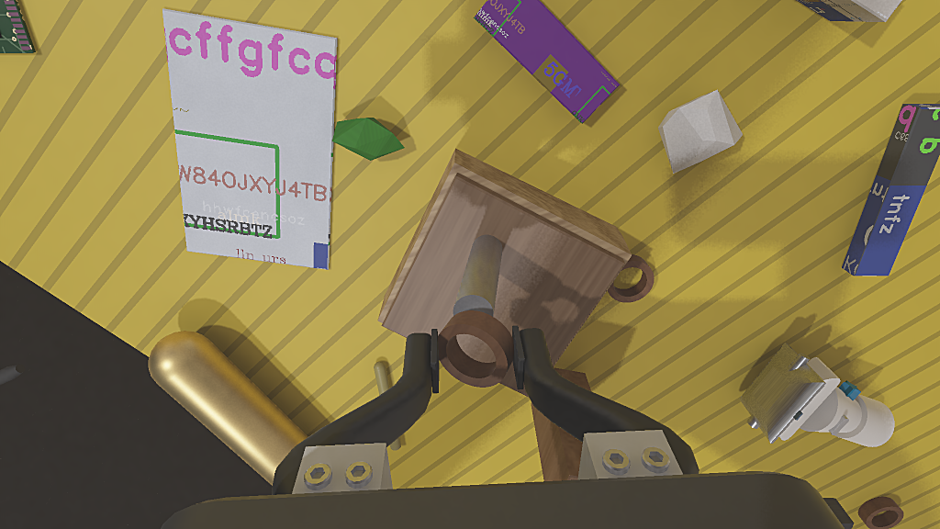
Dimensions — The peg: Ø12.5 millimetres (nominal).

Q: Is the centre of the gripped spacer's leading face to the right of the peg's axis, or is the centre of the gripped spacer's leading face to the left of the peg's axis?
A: Right
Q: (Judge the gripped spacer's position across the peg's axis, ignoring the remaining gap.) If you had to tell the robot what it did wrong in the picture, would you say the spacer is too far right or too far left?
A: I'd say it's too far right.
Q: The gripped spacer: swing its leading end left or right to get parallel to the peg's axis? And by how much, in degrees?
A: Left, 15°
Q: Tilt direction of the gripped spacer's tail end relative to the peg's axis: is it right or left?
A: Left
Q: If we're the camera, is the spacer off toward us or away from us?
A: away from us
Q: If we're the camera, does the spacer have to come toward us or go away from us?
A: toward us
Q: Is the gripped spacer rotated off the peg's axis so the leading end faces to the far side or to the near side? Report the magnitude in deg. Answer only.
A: Near side, 9°
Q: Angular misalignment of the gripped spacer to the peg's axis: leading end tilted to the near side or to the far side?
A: Near side
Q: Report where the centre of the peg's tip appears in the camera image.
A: (473,313)
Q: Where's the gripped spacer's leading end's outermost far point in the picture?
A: (476,368)
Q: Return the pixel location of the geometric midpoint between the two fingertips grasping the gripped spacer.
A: (475,341)
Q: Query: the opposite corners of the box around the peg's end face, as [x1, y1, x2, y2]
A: [453, 295, 493, 330]
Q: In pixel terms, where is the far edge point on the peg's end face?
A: (469,330)
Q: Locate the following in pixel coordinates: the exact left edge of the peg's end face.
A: (453,309)
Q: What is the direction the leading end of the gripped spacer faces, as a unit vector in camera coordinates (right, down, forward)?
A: [0.39, -0.46, 0.80]
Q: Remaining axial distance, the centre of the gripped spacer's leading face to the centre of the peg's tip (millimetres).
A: 3.5 mm
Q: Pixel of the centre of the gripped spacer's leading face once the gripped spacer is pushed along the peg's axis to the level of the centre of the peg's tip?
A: (481,335)
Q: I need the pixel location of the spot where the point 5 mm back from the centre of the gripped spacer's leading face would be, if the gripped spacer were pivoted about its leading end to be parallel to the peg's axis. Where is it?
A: (478,350)
